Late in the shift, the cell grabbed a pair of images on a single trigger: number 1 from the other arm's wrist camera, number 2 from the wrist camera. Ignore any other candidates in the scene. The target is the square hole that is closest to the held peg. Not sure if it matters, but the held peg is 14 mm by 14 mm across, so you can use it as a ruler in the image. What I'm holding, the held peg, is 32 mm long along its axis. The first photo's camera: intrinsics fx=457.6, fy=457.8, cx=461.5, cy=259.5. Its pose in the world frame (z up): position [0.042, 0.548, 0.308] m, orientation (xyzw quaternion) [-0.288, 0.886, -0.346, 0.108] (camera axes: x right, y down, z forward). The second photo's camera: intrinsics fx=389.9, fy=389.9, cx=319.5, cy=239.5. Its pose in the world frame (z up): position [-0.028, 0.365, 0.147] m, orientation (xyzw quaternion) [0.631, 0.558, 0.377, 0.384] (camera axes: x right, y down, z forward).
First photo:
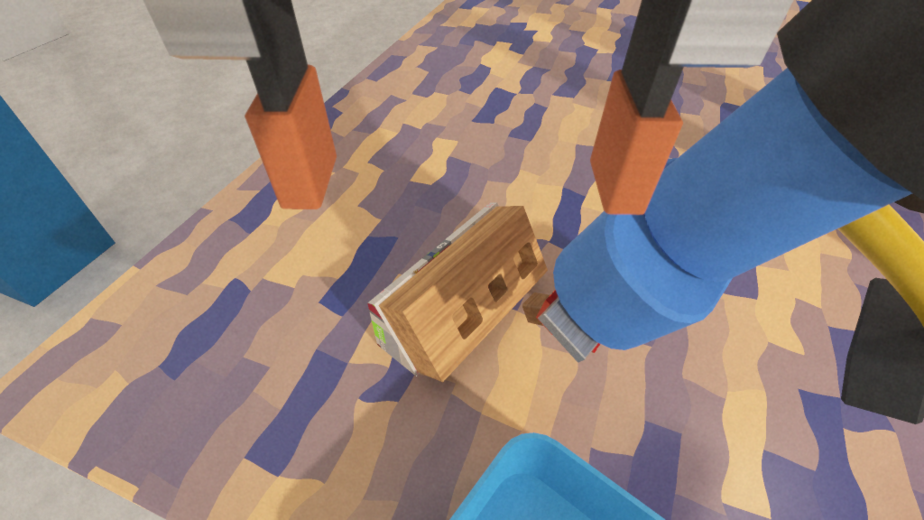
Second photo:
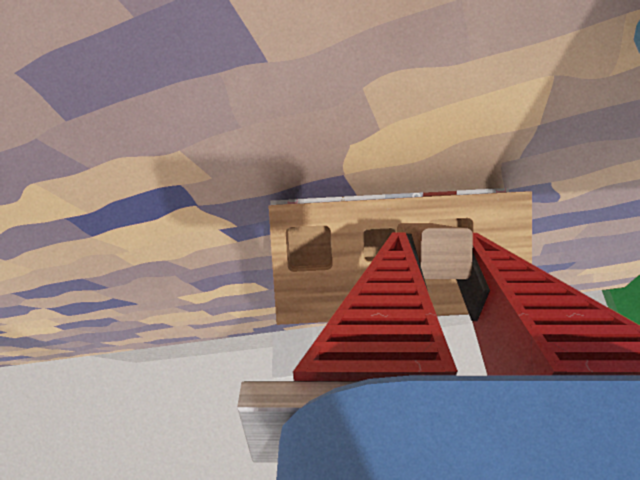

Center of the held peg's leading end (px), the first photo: (532, 307)
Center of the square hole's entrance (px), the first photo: (498, 287)
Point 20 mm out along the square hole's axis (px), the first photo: (522, 291)
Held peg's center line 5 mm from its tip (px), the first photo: (538, 308)
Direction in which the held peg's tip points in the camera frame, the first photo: [-0.66, -0.08, 0.75]
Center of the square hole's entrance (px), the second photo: (380, 244)
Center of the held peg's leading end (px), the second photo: (416, 242)
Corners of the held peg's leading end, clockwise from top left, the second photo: (397, 222), (436, 222), (435, 261), (396, 261)
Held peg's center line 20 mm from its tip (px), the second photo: (433, 248)
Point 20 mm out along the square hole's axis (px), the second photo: (388, 250)
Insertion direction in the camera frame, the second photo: [0.00, -0.10, 0.99]
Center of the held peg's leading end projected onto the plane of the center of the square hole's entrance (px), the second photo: (398, 234)
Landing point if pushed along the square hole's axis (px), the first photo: (493, 300)
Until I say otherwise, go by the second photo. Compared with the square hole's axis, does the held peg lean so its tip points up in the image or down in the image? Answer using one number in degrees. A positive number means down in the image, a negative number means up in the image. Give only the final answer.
1
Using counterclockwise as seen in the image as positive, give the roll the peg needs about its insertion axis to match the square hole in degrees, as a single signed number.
3
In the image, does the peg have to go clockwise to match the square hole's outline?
No.
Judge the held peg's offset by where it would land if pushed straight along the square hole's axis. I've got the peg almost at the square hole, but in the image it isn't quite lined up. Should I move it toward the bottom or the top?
bottom
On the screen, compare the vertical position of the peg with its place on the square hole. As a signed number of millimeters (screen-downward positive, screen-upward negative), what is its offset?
-4.6 mm
